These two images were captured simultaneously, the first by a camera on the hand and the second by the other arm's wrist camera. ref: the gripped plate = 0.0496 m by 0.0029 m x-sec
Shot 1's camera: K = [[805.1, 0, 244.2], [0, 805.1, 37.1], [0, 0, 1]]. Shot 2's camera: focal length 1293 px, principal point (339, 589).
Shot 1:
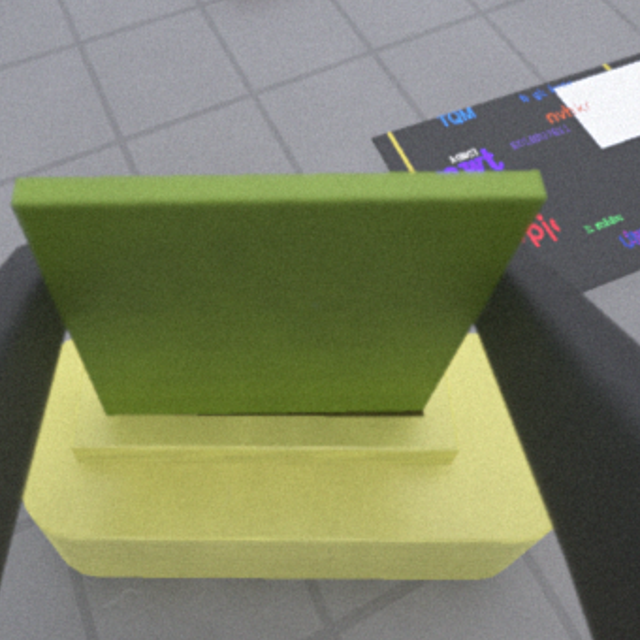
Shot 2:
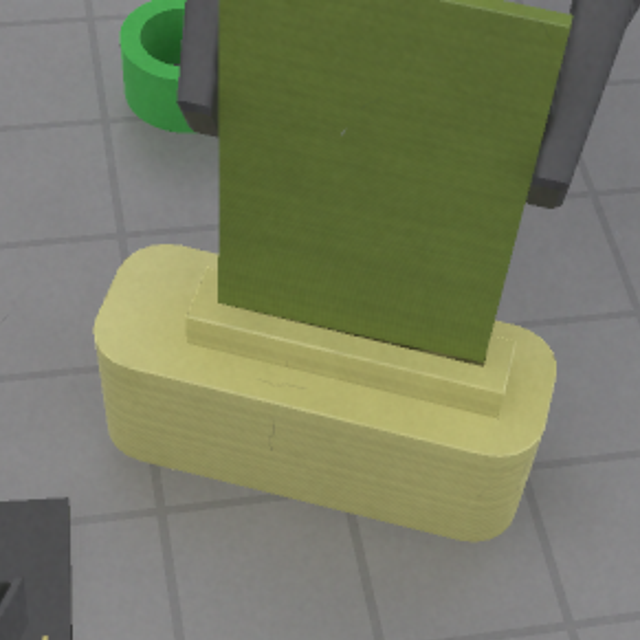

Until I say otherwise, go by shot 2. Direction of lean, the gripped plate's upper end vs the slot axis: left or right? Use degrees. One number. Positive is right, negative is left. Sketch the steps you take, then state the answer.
Leading end at (352, 327)
50 mm back along its center line: (381, 93)
If it were straight, that would be at (377, 103)
The difference has a component of 3.1 px right
At about 6.71 px/mm, that's 3.1 / 6.71 = 0.5 mm
Its upper end leans asin(0.5 / 50) = 1° that way, so its leading end points left
Final answer: 1
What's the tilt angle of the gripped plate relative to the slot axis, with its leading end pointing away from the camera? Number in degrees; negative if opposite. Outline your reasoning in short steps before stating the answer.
Leading end at (352, 327)
50 mm back along its center line: (381, 93)
If it were straight, that would be at (377, 103)
The difference has a component of 11.1 px away from the camera
At about 4.58 px/mm, that's 11.1 / 4.58 = 2.4 mm
Its upper end leans asin(2.4 / 50) = 3° that way, so its leading end points toward the camera
Final answer: -3
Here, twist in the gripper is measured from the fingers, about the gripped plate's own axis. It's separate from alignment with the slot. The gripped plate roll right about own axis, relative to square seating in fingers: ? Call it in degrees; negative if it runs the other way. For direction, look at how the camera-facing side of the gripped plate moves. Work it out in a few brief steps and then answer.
Across its leading end, its midline runs from (220, 298) to (485, 357)
Square in the fingers, that would run from (220, 298) to (485, 357)
So it's rolled about 0°
Final answer: 0
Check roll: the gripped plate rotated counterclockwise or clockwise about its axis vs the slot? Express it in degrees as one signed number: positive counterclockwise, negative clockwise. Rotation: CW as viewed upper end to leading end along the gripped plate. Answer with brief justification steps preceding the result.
Across its leading end, its midline runs from (220, 298) to (485, 357)
Matched to the slot, that would run from (221, 296) to (484, 359)
So it's rolled about 1° counterclockwise
Final answer: 1
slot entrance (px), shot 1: (264, 405)
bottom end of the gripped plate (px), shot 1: (264, 403)
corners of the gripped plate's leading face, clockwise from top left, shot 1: (107, 396), (420, 391), (423, 410), (106, 416)
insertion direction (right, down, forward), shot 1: [0.00, 0.68, 0.73]
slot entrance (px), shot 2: (352, 328)
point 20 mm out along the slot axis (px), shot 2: (361, 249)
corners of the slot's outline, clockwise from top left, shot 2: (223, 290), (487, 353), (483, 367), (217, 303)
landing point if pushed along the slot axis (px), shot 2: (351, 328)
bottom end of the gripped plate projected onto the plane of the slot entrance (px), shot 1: (264, 404)
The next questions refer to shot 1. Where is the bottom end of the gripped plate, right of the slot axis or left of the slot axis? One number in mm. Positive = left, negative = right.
0.0
